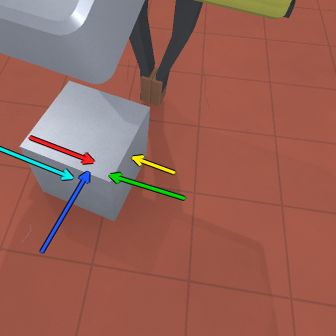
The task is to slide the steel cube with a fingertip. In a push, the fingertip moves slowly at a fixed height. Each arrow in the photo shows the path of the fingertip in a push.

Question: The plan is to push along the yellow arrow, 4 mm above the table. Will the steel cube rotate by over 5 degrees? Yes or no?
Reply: Yes
